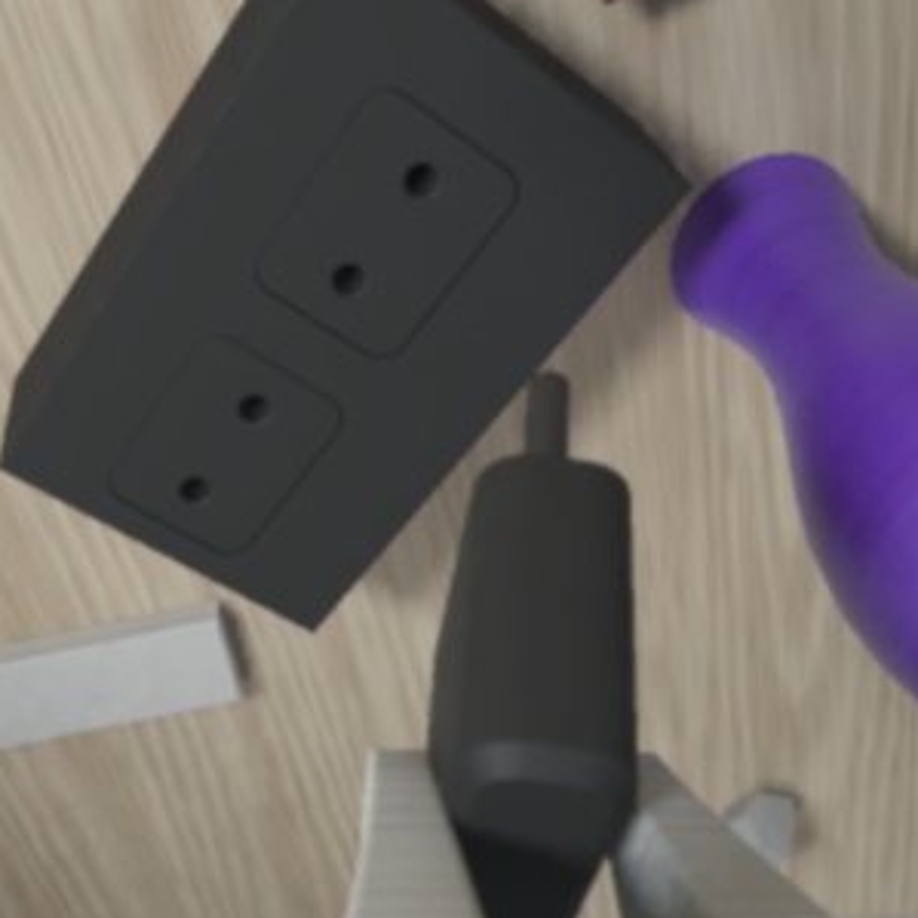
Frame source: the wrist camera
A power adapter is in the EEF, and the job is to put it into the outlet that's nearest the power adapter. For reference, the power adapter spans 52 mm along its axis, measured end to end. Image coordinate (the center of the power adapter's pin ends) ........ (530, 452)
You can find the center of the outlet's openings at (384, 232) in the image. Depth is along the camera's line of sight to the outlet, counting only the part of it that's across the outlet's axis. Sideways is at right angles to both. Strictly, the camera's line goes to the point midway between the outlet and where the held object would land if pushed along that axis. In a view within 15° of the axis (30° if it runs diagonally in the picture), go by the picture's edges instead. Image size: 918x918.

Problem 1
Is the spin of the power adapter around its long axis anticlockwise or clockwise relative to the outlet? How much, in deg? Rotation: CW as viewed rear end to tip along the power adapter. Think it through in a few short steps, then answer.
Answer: Across its tip, its midline runs from (510, 450) to (549, 455)
Matched to the outlet, that would run from (515, 443) to (544, 462)
So it's rolled about 31° anticlockwise
=> 31° anticlockwise

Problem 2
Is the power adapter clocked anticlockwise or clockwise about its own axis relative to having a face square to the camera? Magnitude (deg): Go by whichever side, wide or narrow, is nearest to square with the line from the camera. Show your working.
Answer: Across its tip, its midline runs from (510, 450) to (549, 455)
Square to the camera, that would run from (510, 452) to (549, 452)
So it's rolled about 10° clockwise
=> 10° clockwise

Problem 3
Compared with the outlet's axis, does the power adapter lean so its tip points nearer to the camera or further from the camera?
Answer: Nearer

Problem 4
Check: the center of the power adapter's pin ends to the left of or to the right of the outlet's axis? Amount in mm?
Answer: 7.6 mm right

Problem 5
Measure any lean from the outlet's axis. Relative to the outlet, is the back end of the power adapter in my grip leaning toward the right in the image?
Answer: No

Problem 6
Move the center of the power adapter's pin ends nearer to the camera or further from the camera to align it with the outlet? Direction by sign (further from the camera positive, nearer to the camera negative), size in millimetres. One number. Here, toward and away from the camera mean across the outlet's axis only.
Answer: 5.1

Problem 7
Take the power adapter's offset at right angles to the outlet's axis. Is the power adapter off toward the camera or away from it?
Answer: toward

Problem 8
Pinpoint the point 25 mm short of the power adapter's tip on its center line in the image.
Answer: (523, 631)

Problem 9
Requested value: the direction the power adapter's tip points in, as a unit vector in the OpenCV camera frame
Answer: [0.14, -0.79, 0.59]

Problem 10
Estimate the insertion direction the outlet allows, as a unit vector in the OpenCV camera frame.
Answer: [-0.05, -0.63, 0.78]

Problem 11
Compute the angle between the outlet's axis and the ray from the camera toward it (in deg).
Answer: 22

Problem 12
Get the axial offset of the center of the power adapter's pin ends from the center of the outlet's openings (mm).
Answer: 84.5

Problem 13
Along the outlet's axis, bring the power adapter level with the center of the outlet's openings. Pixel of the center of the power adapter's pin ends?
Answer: (419, 182)

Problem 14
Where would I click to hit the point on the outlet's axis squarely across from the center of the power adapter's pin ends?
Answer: (476, 515)

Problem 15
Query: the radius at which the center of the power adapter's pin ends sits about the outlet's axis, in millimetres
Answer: 9.2
